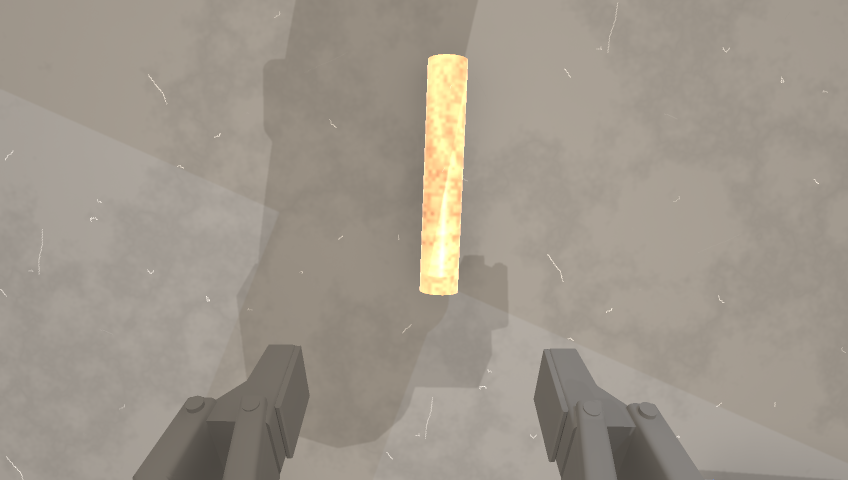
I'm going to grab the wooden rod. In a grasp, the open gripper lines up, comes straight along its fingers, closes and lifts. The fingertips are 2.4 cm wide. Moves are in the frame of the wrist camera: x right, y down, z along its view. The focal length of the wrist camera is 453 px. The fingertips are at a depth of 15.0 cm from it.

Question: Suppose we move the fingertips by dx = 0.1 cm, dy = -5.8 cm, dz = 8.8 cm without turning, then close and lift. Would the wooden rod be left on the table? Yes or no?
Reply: No
